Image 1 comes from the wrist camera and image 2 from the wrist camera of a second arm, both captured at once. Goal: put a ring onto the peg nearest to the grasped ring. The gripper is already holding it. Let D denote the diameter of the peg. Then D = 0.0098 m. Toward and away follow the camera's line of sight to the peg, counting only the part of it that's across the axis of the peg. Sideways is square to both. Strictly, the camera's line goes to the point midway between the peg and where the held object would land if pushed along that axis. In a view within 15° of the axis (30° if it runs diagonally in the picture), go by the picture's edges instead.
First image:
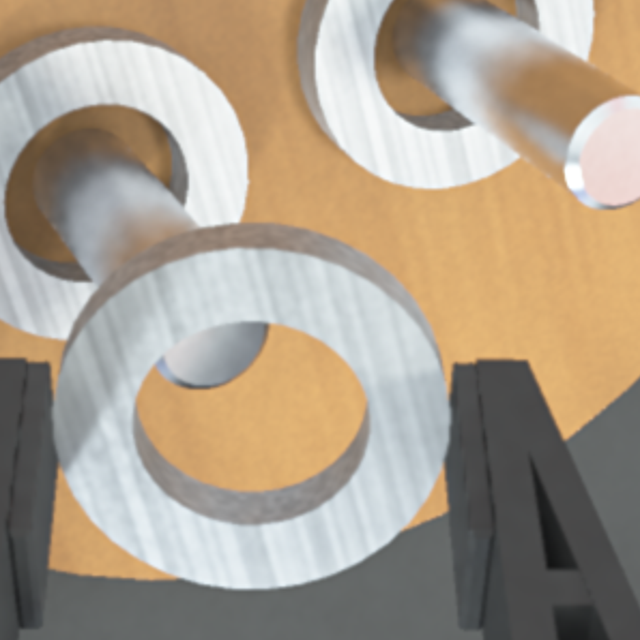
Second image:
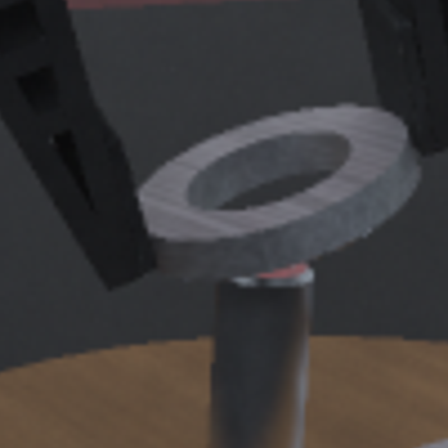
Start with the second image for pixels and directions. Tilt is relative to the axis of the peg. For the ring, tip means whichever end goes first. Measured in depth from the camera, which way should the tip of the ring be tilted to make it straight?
Toward the camera

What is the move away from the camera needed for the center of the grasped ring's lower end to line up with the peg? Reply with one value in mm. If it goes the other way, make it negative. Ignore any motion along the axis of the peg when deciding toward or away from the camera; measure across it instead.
1.5

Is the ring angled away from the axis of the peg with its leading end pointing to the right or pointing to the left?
right

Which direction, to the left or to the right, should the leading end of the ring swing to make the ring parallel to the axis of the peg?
left

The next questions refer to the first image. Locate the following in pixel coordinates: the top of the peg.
[213, 337]

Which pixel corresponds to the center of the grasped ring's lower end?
[251, 393]

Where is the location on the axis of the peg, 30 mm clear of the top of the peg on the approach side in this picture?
[378, 539]

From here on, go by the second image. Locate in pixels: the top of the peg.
[265, 265]

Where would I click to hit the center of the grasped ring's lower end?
[281, 211]

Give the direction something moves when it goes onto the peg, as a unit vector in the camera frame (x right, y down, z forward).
[-0.07, 0.97, 0.23]

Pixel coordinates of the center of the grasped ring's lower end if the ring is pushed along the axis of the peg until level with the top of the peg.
[277, 270]

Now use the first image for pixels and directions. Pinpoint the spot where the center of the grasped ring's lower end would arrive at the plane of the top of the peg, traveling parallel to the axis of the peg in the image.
[221, 357]

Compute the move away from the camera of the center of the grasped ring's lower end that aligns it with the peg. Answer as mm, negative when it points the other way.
-1.9

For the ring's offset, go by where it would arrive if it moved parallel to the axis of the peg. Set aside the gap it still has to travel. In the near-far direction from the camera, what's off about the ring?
It's too far from the camera.
